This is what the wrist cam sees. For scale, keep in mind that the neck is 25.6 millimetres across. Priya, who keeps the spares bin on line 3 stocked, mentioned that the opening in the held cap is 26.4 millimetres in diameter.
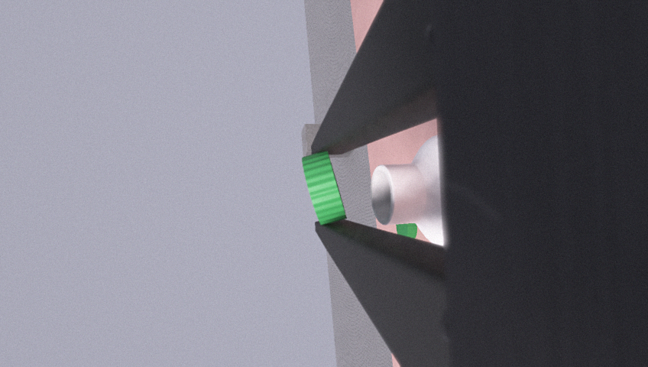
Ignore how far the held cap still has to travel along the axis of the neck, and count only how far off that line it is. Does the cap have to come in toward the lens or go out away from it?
in

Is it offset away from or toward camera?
Away

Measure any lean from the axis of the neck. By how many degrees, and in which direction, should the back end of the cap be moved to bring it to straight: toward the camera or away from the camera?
16°, toward the camera

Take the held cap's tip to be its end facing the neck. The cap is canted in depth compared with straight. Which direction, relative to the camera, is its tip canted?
Toward the camera

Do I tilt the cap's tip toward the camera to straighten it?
No.

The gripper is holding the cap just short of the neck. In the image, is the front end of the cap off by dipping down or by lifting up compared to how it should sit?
up

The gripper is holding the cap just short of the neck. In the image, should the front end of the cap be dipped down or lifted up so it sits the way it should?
down

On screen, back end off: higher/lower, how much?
Lower, 13°

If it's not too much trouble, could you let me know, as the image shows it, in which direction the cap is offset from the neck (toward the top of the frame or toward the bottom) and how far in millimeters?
Toward the top of the frame, 5.6 mm
